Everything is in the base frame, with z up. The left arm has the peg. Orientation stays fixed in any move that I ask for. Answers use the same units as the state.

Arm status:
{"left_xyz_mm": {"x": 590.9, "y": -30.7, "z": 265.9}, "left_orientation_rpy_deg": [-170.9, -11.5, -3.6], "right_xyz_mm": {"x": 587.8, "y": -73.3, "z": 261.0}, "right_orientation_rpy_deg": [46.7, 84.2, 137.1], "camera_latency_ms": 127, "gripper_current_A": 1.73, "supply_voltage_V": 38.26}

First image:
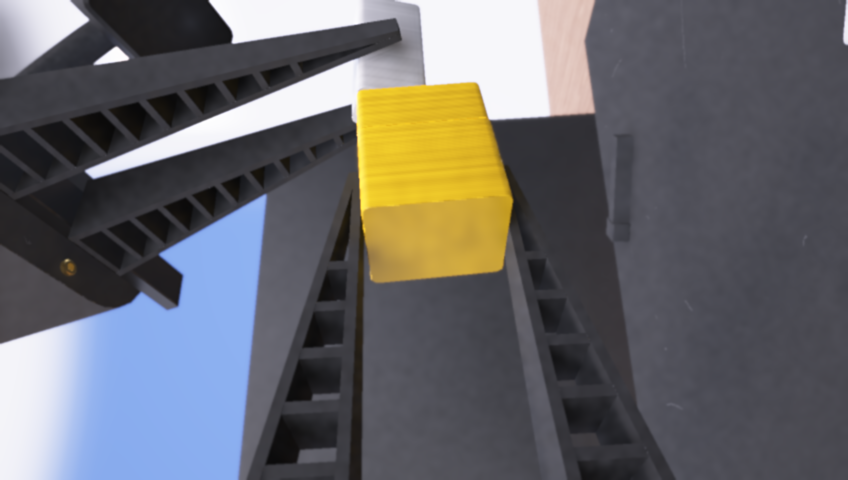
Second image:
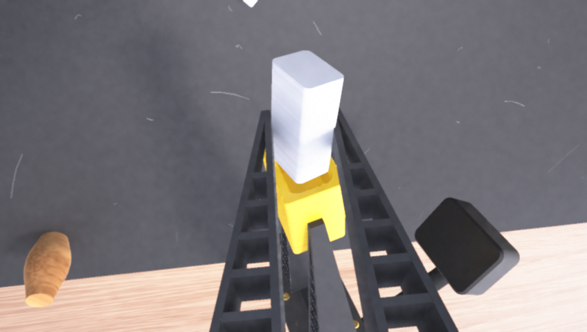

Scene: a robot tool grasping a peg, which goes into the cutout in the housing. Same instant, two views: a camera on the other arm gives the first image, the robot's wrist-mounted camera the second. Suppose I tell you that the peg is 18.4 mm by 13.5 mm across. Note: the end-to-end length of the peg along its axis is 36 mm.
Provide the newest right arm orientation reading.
[46.7, 84.2, 137.1]

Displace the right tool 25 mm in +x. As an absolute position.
{"x": 612.8, "y": -73.3, "z": 261.0}
